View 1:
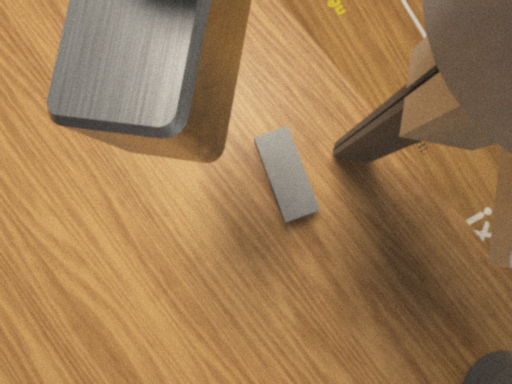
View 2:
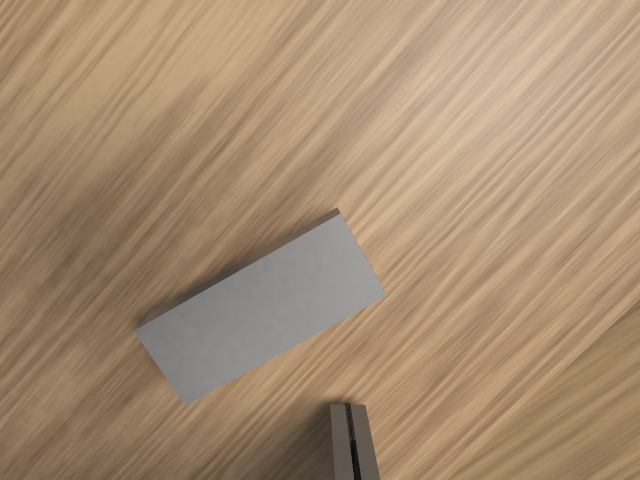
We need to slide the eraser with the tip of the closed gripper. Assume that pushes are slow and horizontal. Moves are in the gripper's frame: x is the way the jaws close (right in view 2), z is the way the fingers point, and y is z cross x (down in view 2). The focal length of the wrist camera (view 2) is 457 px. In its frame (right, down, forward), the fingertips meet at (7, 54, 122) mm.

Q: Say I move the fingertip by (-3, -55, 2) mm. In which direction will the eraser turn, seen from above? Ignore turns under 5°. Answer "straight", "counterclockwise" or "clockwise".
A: counterclockwise
